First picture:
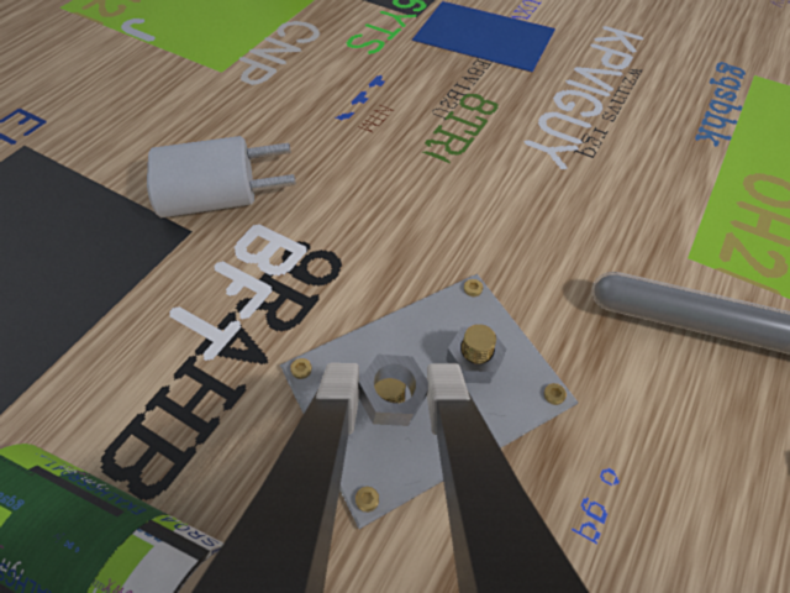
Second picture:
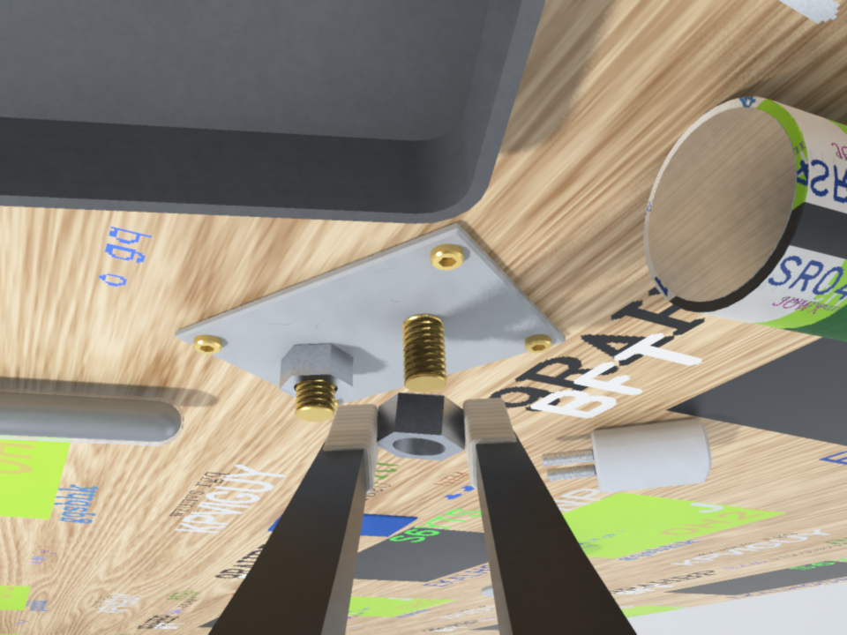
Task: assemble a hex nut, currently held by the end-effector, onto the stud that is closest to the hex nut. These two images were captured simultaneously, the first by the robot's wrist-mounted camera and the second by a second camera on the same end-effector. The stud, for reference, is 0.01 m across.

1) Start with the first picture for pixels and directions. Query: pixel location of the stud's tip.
(388, 382)
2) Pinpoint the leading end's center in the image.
(391, 396)
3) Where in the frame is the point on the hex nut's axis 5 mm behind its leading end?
(393, 388)
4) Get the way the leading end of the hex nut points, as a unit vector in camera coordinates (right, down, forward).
[-0.13, 0.56, 0.82]
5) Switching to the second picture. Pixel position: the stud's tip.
(425, 384)
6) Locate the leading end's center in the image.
(422, 408)
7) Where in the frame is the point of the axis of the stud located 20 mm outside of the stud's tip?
(429, 471)
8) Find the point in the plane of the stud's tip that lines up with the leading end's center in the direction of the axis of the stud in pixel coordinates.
(421, 369)
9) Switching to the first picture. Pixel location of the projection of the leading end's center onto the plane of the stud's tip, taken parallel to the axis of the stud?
(391, 409)
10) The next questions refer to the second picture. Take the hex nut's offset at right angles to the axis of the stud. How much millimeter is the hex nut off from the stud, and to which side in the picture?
0.8 mm to the left
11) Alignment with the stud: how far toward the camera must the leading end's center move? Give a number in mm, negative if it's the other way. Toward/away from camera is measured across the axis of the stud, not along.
-8.2
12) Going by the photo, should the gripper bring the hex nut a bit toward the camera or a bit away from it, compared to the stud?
A bit away from the camera, 8.2 mm.
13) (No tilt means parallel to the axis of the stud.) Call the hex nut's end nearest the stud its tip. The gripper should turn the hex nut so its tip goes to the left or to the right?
So the tip goes to the left.
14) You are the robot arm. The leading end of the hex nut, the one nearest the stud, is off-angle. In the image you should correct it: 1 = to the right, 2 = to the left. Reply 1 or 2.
2
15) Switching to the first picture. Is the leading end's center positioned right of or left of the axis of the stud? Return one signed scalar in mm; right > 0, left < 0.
0.6
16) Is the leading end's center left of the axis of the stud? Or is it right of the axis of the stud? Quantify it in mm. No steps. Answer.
right, 0.6 mm
